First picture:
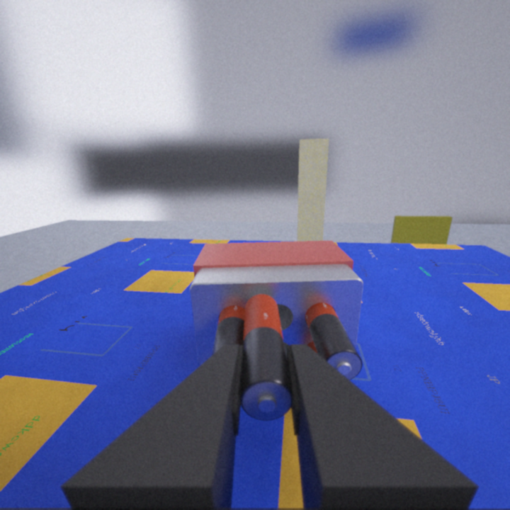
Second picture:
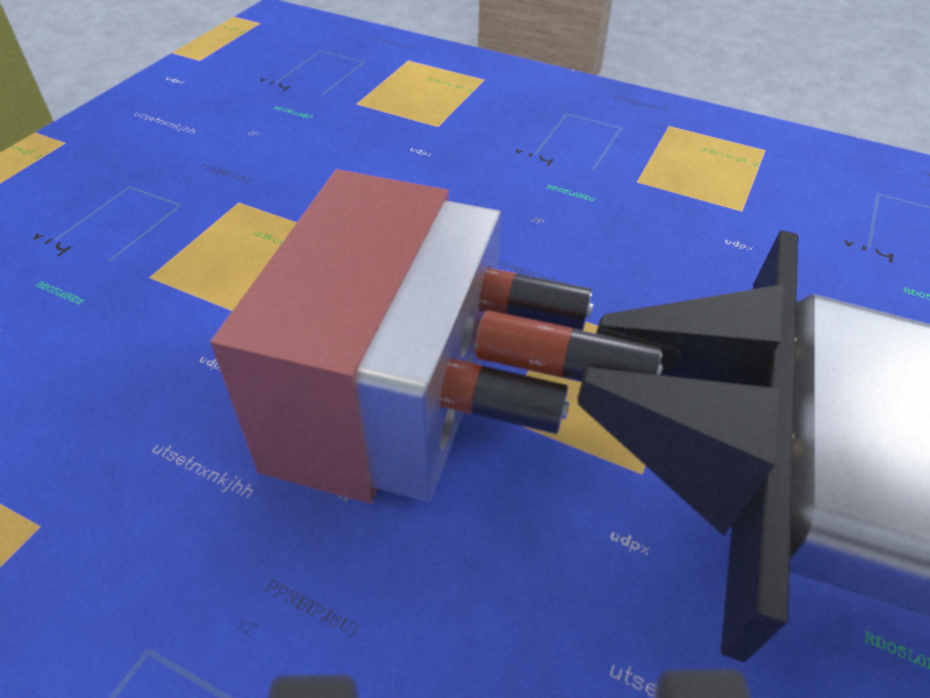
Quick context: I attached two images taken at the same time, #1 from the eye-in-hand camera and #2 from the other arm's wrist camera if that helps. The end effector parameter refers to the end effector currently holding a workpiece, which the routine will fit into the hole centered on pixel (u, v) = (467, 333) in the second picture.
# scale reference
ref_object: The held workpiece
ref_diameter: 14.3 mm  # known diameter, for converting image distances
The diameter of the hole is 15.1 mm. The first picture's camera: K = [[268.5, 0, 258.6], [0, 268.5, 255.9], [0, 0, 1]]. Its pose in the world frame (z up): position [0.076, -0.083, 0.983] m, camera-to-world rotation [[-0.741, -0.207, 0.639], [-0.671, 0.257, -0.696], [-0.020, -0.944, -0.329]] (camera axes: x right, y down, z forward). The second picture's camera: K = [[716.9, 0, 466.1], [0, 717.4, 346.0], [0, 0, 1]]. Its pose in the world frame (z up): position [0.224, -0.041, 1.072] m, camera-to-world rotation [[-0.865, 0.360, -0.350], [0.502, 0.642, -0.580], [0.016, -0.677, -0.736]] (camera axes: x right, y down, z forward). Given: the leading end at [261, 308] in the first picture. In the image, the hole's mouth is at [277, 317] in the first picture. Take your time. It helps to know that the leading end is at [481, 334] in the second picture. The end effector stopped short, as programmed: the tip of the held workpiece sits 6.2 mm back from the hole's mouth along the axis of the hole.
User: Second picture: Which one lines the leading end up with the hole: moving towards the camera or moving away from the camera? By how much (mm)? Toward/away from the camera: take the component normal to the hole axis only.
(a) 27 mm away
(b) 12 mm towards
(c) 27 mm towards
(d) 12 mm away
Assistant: d
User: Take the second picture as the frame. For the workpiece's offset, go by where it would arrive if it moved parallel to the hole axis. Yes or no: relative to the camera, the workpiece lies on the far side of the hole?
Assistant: No
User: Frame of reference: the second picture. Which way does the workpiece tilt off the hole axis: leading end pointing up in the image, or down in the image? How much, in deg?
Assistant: 0°
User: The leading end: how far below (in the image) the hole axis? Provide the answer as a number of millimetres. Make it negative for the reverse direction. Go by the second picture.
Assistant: 0
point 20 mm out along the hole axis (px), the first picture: [282, 344]
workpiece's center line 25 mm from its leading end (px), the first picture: [263, 343]
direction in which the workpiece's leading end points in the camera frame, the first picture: [-0.02, -0.32, 0.95]
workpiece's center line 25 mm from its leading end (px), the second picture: [566, 353]
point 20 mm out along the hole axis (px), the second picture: [531, 347]
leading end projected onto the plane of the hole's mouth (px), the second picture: [460, 330]
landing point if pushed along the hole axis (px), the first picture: [260, 301]
